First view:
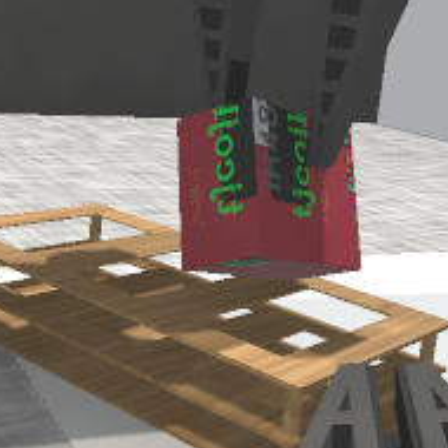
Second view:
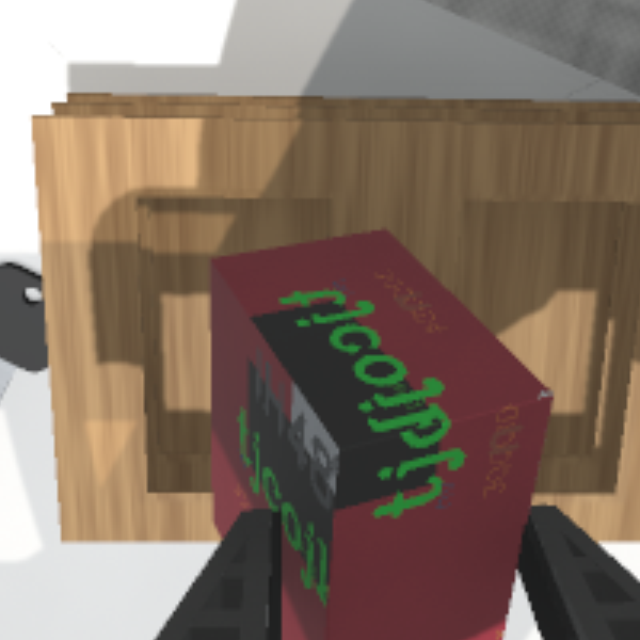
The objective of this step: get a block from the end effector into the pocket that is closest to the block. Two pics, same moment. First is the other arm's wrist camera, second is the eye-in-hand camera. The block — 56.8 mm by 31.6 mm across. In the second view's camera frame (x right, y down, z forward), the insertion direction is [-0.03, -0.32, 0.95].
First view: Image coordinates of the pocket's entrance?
(298, 315)

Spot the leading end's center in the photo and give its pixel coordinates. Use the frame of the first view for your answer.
(276, 270)

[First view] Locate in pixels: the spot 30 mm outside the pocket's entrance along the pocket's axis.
(309, 226)

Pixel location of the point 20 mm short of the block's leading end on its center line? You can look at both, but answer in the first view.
(272, 211)

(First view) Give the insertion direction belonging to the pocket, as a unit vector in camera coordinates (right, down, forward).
[-0.12, 0.98, 0.17]

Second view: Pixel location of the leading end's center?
(294, 380)

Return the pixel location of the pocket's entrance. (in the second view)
(235, 354)

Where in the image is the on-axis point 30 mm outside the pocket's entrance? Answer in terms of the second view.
(225, 423)

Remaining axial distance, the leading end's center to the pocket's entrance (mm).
12.3 mm

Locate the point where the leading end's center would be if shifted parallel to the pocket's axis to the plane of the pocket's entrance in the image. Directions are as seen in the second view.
(294, 355)

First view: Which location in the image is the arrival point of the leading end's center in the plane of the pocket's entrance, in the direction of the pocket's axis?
(271, 305)

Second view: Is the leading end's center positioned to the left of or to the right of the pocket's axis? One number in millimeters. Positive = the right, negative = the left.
+11.2

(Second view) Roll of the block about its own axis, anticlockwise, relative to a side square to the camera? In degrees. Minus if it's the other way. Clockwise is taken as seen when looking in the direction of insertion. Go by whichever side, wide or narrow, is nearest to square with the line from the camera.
-29

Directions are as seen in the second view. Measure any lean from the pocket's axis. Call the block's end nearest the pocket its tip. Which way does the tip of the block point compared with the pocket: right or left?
Left

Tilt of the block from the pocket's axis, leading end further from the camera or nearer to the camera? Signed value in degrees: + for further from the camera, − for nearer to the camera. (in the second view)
-12

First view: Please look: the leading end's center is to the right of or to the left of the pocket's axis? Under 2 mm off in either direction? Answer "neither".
left

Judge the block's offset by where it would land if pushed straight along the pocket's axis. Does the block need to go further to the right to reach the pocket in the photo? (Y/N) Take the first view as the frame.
Y

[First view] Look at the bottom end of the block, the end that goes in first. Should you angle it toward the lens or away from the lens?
away

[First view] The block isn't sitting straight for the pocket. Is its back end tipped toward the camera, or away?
Away
